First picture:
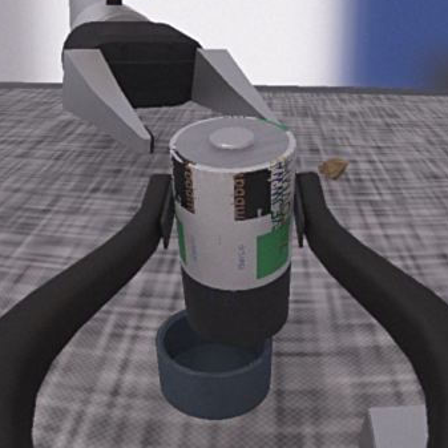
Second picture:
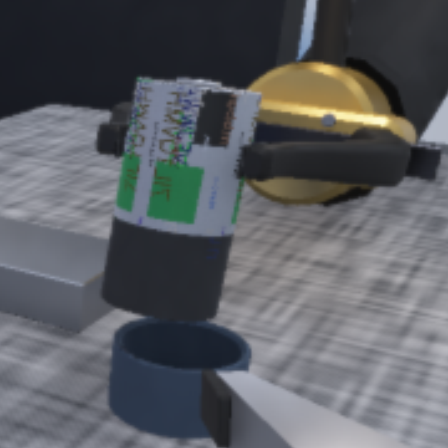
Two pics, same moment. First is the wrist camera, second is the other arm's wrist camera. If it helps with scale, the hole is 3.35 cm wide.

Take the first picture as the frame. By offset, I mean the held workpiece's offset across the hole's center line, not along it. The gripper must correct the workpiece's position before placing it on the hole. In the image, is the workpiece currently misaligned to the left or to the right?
To the right
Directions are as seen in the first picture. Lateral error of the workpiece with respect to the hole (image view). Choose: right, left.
Right
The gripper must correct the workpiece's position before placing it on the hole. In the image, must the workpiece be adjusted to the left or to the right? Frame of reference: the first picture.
To the left
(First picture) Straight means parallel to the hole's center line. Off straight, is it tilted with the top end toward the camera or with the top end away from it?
Top toward
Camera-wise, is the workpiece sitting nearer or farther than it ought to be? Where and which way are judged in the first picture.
farther
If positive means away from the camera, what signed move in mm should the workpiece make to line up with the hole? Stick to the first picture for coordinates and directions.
-1.2 mm
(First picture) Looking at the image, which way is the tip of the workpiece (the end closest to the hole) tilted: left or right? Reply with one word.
right
